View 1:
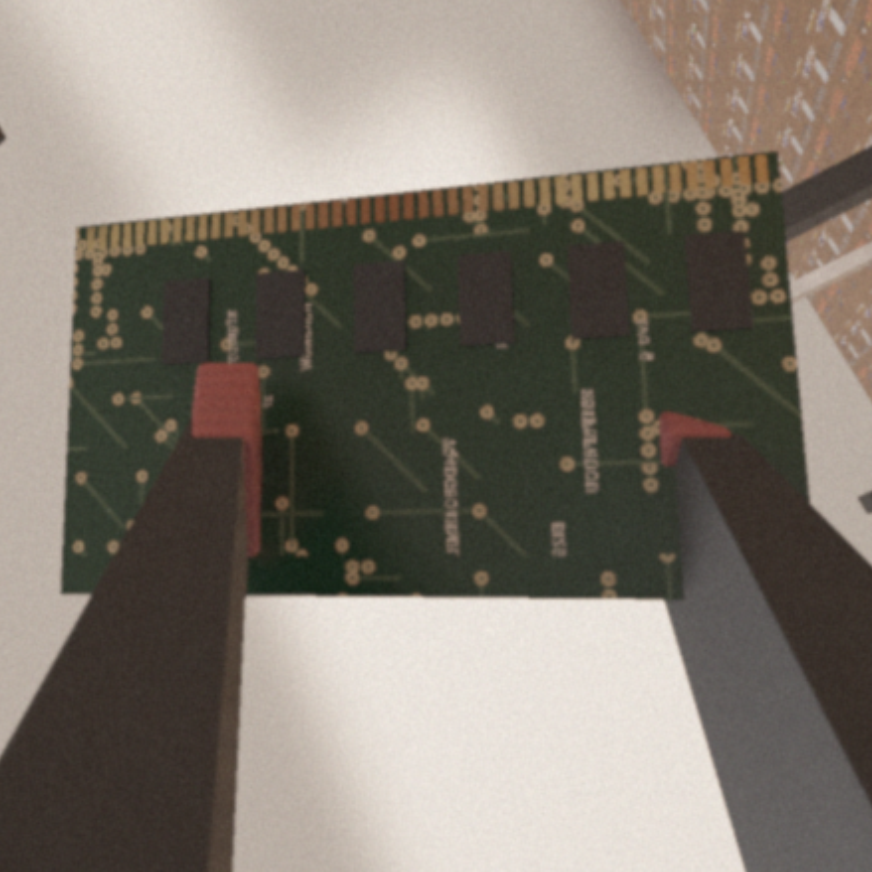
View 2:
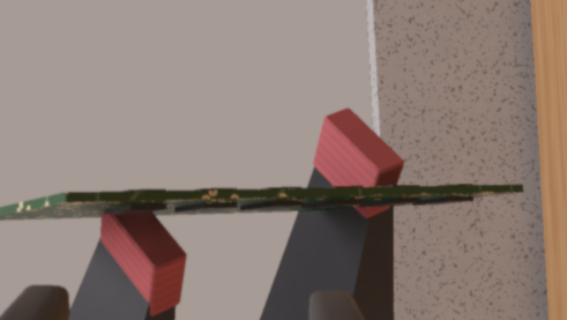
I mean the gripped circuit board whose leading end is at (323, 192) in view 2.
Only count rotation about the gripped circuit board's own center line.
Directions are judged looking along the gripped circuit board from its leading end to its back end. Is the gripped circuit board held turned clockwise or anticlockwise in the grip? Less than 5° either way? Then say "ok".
Clockwise
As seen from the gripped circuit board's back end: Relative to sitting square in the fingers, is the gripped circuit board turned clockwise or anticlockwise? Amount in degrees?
Anticlockwise, 18.5°
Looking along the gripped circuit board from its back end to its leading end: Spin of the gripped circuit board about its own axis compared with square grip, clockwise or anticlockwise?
Anticlockwise
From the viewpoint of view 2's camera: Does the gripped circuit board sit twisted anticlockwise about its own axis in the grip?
No
